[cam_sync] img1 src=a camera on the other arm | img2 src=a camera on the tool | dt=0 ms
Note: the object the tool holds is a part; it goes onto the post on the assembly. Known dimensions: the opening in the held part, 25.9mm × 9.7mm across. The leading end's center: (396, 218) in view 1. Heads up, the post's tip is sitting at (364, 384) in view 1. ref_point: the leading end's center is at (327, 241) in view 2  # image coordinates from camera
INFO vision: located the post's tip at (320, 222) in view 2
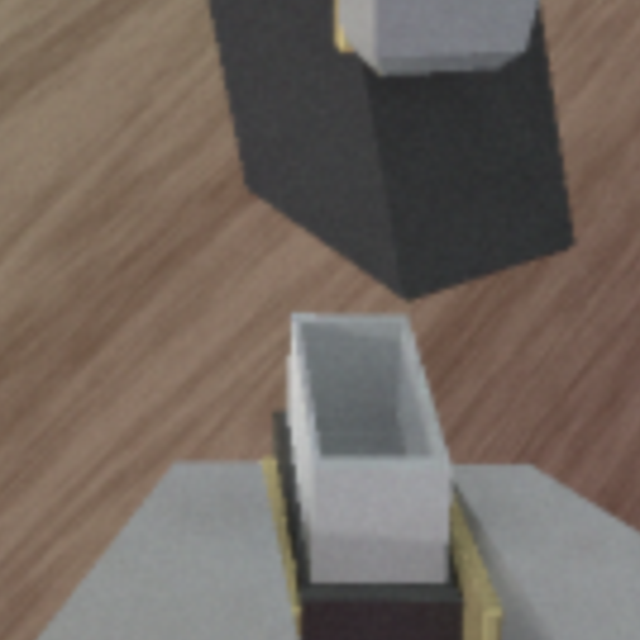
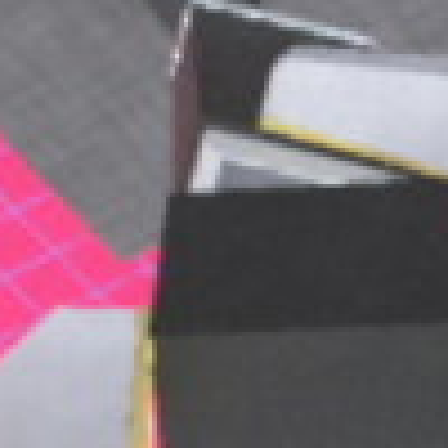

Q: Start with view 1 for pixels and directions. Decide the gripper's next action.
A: Swing the part's back end 12 degrees to the right, pivoting on its leading end. Twist it 19 degrees clockwise, as seen from its back end. Shift the part 2 mm to the left and 1 mm nearer to the camera. Then push it straight on.
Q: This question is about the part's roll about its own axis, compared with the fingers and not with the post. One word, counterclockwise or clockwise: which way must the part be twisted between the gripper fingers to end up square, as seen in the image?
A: clockwise
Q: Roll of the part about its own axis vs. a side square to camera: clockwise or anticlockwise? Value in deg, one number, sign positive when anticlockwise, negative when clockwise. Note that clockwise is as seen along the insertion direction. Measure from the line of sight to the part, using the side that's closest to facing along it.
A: 22
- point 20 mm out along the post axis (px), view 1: (376, 124)
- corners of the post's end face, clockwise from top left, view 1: (291, 313), (406, 314), (452, 469), (313, 468)
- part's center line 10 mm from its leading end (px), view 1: (373, 85)
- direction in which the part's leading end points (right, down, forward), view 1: [0.20, 0.93, 0.30]
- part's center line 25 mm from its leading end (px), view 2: (333, 394)
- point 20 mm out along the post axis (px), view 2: (338, 288)
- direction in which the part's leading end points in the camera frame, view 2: [0.09, -0.35, 0.93]
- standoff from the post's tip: 13 mm
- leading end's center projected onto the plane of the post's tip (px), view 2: (316, 203)
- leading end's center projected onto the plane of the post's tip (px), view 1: (388, 379)
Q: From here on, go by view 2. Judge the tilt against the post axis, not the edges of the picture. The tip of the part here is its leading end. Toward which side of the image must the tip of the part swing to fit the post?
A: Left
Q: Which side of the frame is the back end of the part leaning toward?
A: Left
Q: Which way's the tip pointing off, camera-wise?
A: Toward the camera.
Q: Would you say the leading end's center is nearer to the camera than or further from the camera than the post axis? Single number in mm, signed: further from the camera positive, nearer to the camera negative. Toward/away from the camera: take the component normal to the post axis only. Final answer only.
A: -2
